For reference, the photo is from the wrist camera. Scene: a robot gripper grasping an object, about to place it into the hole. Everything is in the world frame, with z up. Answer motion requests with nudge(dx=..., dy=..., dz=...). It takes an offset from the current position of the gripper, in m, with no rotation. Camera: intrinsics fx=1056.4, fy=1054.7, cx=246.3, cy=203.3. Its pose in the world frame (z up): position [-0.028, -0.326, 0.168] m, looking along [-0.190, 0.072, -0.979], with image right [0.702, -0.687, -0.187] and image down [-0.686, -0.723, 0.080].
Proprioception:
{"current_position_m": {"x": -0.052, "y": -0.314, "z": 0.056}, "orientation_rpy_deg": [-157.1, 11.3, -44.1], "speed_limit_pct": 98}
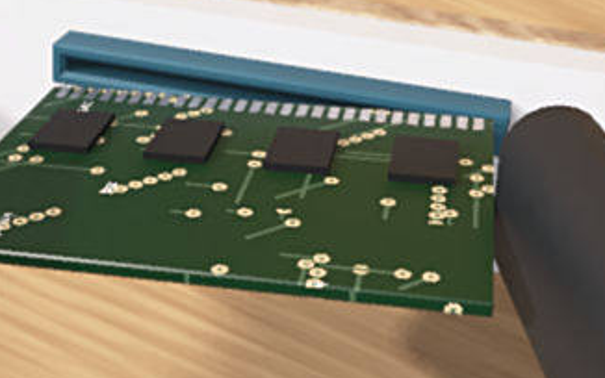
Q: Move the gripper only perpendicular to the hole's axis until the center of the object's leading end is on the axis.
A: nudge(dx=0.000, dy=0.000, dz=0.000)
